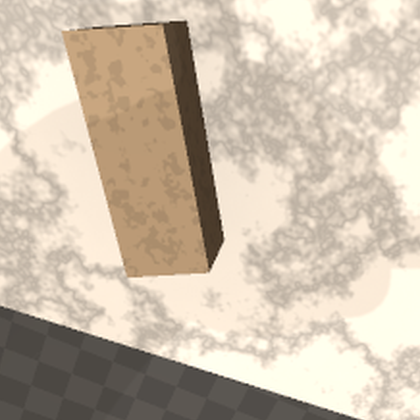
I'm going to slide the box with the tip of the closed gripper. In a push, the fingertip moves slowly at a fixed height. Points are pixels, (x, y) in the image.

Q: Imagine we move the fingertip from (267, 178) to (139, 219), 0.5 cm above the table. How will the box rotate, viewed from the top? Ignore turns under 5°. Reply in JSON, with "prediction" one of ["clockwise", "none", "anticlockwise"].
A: {"prediction": "clockwise"}
